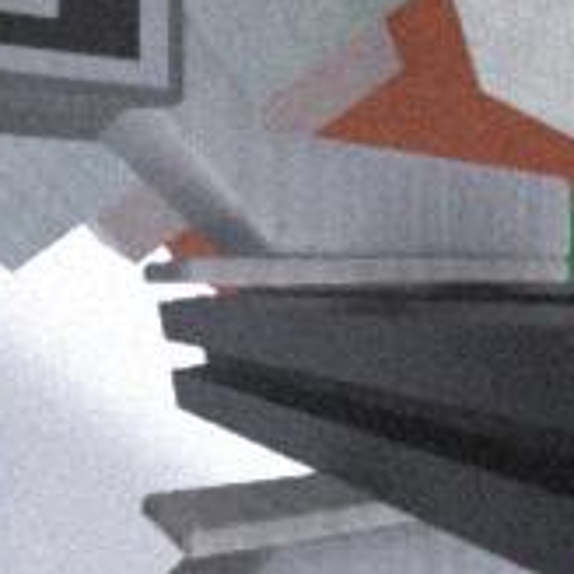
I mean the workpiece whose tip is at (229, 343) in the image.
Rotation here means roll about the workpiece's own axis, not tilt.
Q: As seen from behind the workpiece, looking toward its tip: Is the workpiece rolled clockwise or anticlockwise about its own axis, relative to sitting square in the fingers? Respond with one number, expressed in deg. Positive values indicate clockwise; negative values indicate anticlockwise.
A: -9
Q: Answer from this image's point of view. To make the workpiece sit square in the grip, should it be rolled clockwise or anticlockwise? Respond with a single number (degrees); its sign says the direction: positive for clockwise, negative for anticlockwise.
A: 9
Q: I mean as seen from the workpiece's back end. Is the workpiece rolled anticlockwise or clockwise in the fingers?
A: anticlockwise
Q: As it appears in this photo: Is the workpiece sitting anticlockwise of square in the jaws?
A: yes
